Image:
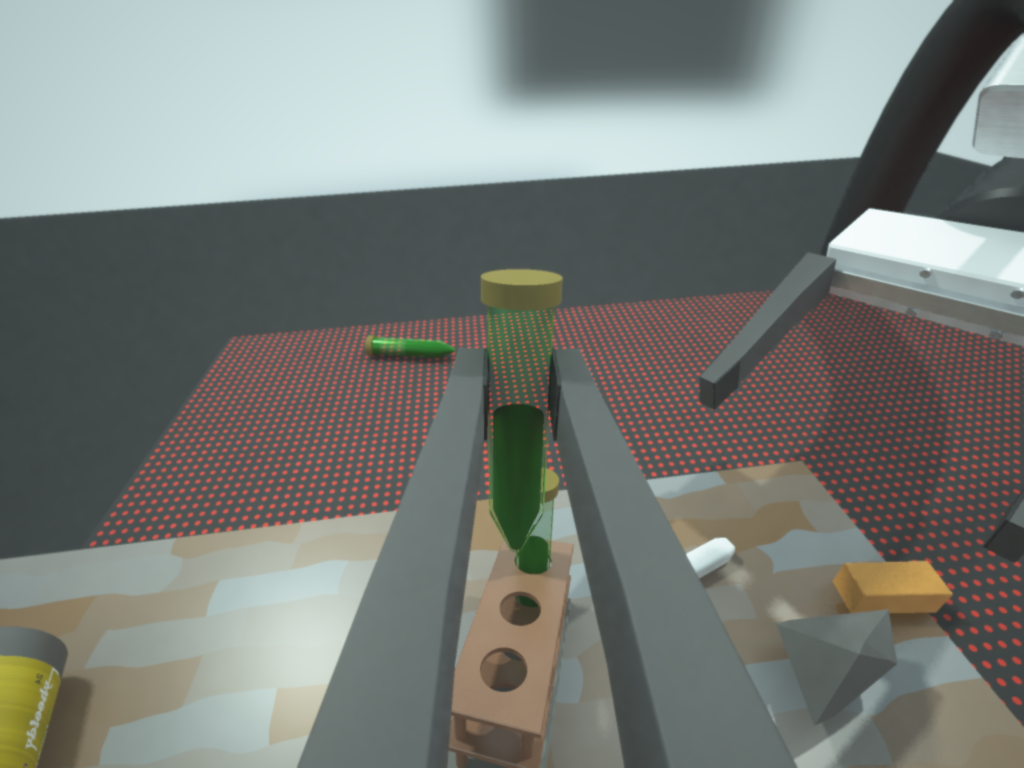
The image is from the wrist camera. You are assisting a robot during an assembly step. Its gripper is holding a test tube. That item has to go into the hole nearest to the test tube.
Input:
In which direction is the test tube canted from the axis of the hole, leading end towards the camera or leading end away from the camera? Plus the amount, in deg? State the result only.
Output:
0°
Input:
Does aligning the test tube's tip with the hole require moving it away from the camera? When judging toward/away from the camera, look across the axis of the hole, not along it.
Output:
yes
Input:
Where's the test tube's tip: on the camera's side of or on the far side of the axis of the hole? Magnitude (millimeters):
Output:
5.8 mm to the camera's side
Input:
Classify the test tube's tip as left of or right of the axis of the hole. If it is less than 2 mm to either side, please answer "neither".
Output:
right
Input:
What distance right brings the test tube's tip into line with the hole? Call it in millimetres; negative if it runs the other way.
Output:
-3.6
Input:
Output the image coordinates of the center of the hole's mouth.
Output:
(503, 668)
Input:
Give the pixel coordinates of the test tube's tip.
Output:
(515, 547)
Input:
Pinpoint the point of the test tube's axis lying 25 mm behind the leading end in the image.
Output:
(516, 486)
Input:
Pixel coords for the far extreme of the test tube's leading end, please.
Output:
(515, 543)
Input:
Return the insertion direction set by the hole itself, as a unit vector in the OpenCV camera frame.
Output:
[-0.01, 0.92, 0.40]
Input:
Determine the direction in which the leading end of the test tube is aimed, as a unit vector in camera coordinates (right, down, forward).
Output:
[-0.01, 0.92, 0.40]
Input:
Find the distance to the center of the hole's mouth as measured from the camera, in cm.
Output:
22.9 cm
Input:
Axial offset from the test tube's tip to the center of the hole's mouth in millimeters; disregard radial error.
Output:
68.5 mm
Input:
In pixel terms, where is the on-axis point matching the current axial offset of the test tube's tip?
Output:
(505, 535)
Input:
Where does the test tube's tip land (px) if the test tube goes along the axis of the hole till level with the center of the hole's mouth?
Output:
(512, 682)
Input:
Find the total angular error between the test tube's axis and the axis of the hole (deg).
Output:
0
